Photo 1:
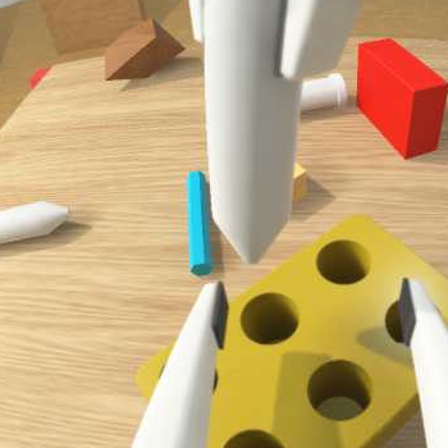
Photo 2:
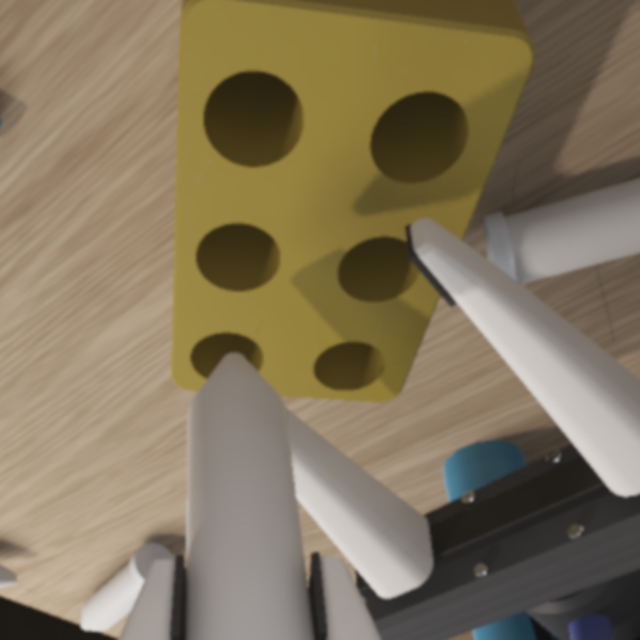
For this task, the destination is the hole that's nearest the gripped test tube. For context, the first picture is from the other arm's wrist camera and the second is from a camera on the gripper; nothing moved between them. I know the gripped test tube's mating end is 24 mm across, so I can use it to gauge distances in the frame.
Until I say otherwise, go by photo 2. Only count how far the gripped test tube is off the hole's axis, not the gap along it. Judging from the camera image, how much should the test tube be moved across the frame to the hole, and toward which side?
1.4 mm toward the right
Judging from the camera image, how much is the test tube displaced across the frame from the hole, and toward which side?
1.4 mm toward the left
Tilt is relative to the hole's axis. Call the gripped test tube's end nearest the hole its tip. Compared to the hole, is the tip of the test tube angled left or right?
Left.
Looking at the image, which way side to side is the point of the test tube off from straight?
Left
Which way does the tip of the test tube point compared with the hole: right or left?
Left
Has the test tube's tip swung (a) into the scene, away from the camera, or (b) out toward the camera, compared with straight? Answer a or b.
a
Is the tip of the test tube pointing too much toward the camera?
No
